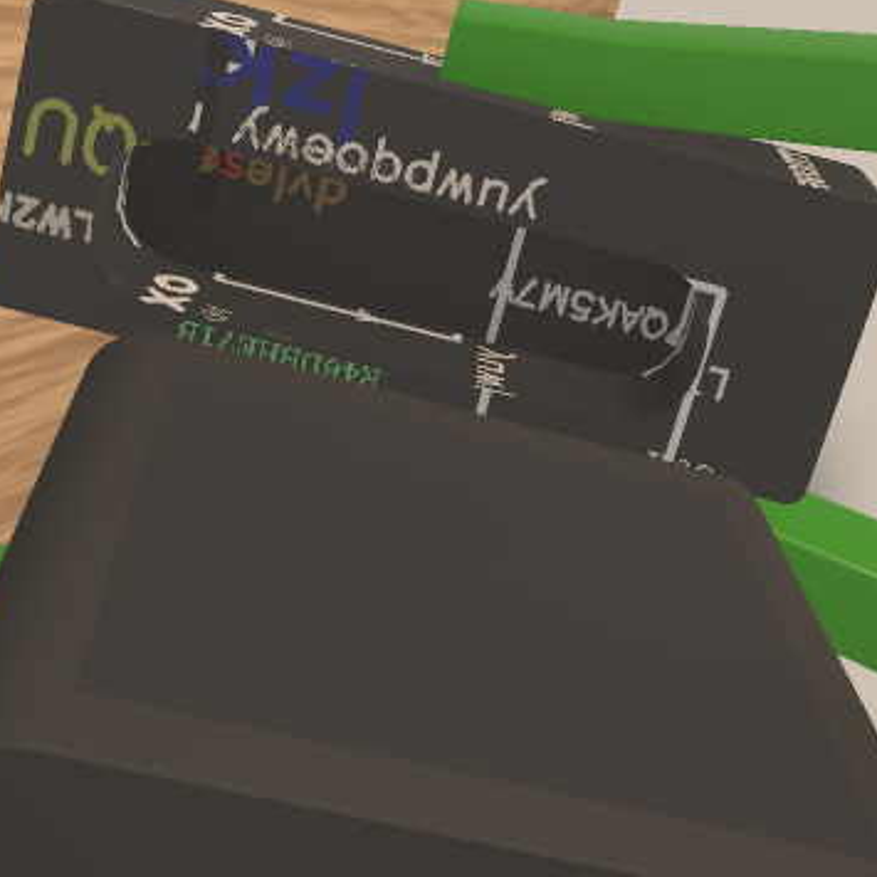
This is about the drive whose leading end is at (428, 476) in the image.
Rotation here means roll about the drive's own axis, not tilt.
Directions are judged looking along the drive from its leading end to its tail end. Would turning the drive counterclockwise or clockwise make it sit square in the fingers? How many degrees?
clockwise, 16.6°
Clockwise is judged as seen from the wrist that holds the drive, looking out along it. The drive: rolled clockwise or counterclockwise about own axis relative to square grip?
clockwise
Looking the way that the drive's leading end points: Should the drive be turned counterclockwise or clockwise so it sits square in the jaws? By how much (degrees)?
counterclockwise, 16.6°
